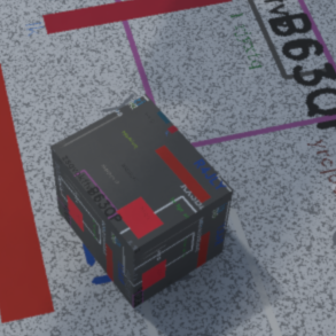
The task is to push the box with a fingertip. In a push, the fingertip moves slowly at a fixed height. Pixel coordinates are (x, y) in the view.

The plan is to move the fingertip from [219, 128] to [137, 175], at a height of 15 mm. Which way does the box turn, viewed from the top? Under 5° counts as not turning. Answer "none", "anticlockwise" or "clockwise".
anticlockwise
